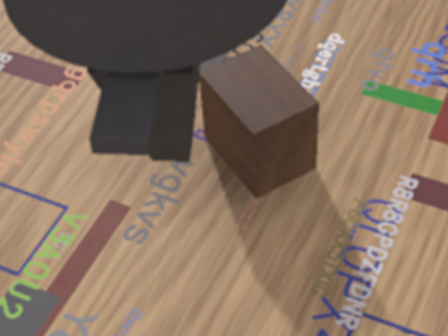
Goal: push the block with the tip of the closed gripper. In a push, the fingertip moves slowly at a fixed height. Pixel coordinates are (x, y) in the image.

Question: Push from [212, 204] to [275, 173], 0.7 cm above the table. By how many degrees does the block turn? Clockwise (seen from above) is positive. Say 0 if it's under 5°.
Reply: -50
